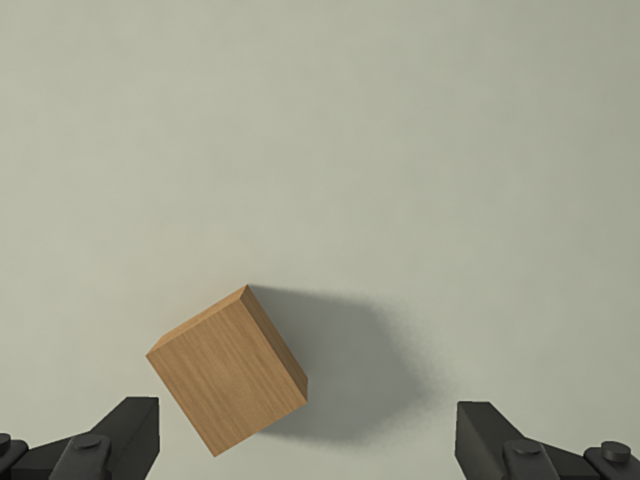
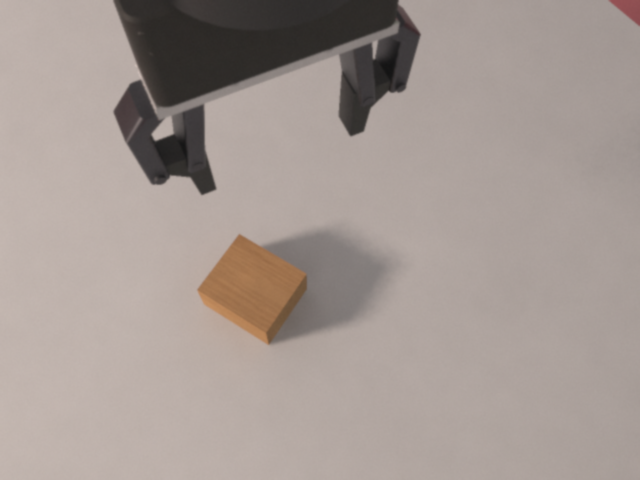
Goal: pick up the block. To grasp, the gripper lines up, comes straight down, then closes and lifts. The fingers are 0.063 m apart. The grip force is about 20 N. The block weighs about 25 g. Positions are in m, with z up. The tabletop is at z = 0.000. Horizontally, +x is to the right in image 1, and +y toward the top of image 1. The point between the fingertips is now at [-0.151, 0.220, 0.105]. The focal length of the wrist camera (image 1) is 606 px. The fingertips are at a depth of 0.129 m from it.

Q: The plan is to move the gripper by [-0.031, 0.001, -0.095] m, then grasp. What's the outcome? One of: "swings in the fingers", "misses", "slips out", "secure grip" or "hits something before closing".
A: slips out

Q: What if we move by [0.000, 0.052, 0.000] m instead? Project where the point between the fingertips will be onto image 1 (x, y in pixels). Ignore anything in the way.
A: [307, 180]

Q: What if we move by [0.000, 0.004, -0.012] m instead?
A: [308, 386]

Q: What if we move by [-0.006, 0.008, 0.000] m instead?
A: [281, 390]
